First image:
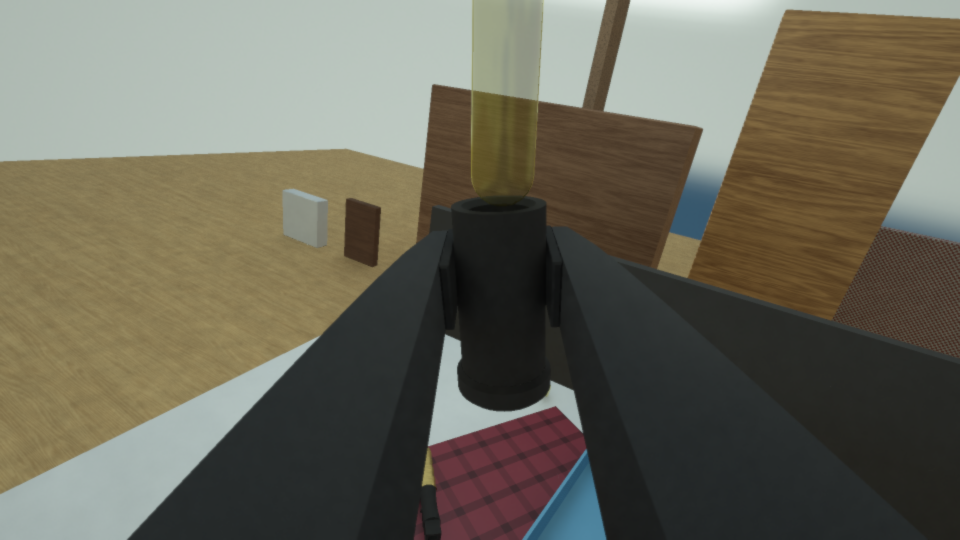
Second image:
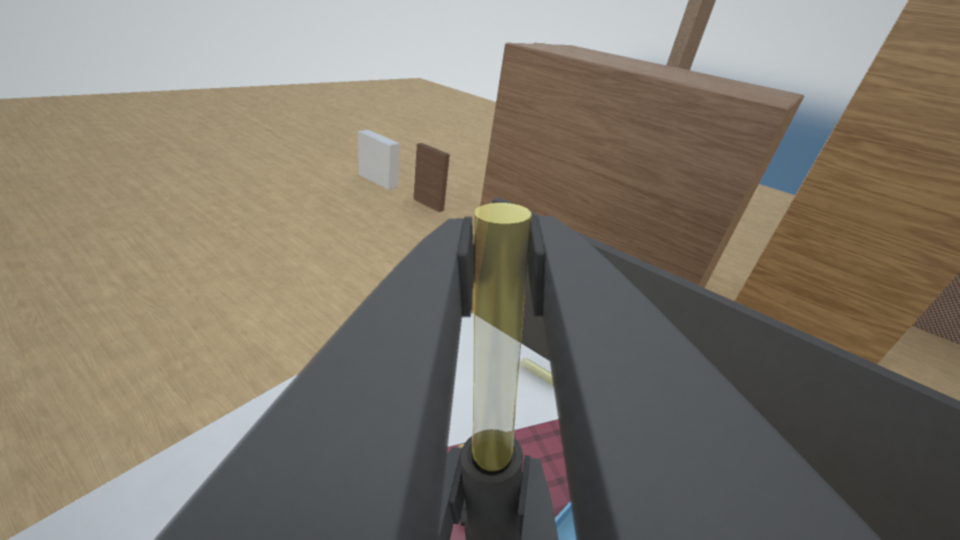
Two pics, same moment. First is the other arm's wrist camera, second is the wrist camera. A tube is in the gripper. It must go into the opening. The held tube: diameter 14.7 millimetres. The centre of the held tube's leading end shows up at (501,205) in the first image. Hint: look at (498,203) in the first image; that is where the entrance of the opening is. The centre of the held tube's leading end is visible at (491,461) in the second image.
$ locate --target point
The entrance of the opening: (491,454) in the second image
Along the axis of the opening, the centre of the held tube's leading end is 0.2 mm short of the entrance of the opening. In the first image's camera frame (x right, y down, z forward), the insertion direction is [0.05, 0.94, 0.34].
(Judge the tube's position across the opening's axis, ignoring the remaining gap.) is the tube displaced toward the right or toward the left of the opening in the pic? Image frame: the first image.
toward the right
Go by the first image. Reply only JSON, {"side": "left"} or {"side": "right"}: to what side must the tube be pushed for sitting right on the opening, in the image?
{"side": "left"}
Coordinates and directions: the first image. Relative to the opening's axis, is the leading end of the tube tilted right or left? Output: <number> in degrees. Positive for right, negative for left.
-3
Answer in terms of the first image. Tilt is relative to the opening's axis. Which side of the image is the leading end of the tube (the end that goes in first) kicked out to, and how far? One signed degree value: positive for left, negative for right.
3°
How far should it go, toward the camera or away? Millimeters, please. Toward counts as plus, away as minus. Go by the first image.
-3.2 mm
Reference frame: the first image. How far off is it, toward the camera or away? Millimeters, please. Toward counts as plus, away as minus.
+3.2 mm
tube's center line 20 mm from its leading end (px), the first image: (504,116)
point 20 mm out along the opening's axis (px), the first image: (495,117)
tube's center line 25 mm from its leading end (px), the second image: (494,412)
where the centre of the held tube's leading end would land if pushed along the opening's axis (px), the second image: (491,461)
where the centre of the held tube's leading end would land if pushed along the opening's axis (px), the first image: (501,206)
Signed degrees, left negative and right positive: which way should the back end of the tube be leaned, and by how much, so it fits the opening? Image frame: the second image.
-4°
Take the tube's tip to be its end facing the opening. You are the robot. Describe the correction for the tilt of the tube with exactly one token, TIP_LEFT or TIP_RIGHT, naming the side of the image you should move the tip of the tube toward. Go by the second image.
TIP_RIGHT
